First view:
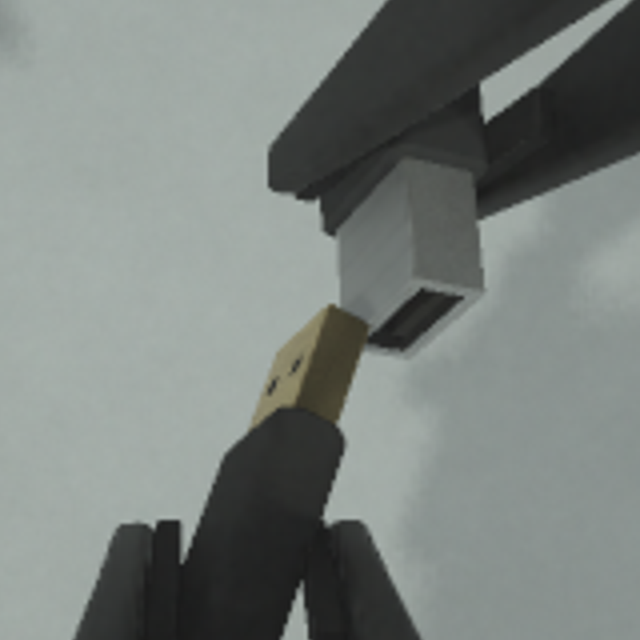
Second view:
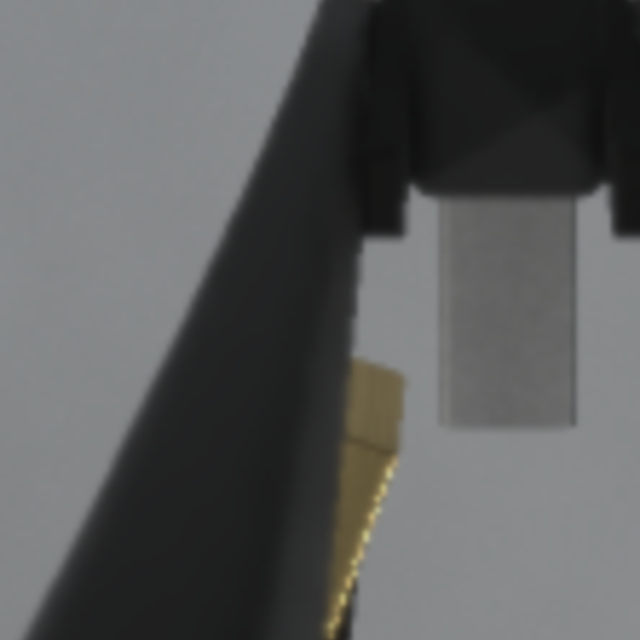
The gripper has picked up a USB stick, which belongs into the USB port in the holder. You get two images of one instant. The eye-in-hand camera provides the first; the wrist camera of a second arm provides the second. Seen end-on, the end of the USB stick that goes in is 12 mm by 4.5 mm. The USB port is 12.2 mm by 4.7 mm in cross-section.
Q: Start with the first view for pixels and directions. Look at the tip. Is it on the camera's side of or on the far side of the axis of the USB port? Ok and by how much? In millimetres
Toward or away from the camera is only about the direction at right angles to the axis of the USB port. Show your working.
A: The first view: tip at [323, 337], USB port at [411, 320]
The second view: tip at [368, 400], USB port at [506, 380]
Let g be the gap along the axis, d the offset away from the first view's camera, and s the offset to the right in the first view
s ≈ -8.4 mm
In the first view it looks 1.0 mm out along the axis: 0.89 g + 0.46 d + 0.01 s = 1.0
In the second view it looks 1.1 mm out along the axis: 0.94 g - 0.29 d + 0.15 s = 1.1
Solving: g = 2.0 mm, d = -1.6 mm
Final answer: 1.6 mm to the camera's side

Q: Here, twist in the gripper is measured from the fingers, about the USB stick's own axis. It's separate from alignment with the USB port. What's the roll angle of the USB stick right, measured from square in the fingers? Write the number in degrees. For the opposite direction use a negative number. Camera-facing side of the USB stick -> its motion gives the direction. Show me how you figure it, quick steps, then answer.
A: Across its tip, its midline runs from [302, 326] to [344, 348]
Square in the fingers, that would run from [300, 330] to [346, 343]
So it's rolled about 24° right
Final answer: 24

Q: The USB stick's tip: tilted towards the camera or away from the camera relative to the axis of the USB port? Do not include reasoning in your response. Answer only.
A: Away

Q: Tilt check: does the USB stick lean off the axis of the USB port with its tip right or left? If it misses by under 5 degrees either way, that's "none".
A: Right

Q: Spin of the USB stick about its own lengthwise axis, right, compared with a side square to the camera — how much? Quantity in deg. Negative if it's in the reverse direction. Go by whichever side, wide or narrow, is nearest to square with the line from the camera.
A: 16

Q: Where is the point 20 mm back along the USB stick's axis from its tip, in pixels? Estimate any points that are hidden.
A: [257, 522]

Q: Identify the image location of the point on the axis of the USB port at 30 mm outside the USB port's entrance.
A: [435, 631]

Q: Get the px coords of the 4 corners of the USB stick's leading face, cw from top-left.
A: [276, 350], [330, 300], [372, 323], [317, 371]

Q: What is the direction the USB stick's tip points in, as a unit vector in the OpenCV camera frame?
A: [0.32, -0.77, 0.55]

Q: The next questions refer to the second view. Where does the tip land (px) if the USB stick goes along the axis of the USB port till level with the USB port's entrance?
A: [368, 366]

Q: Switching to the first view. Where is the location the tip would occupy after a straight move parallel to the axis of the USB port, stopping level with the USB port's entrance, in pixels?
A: [322, 317]

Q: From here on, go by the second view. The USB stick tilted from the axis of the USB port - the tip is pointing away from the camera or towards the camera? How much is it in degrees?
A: 3 degrees towards

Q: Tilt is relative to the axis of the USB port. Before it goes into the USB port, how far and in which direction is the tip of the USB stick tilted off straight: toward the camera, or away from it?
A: 3° toward the camera
